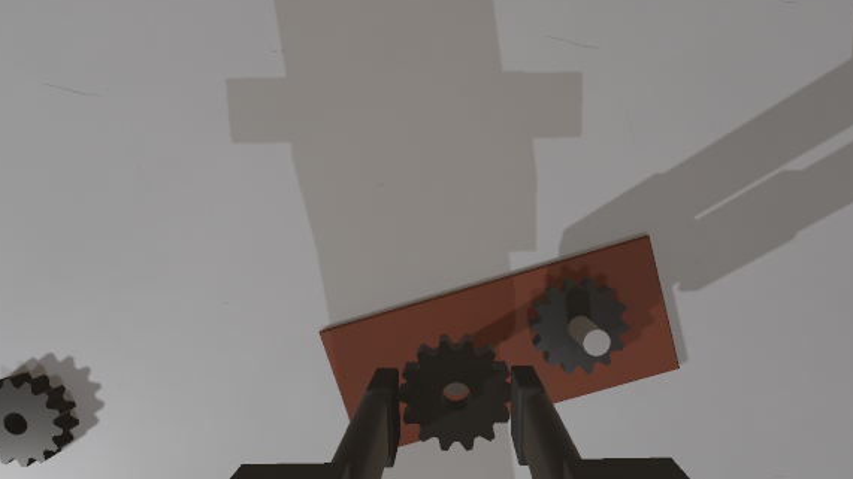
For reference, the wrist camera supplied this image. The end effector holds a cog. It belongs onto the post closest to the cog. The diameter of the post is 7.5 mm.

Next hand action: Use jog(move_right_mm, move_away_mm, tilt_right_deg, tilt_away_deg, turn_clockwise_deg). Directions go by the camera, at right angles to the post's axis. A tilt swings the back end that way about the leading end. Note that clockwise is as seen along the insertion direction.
jog(-0.1, 0.0, 0, 0, 0)
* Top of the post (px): (455, 383)
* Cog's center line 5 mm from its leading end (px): (456, 393)
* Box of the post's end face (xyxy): [442, 370, 468, 395]
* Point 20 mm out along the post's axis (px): (456, 409)
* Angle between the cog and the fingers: 0.4 degrees
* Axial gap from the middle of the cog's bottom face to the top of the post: 3 mm
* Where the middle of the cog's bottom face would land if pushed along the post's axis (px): (455, 383)
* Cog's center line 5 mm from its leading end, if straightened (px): (456, 393)
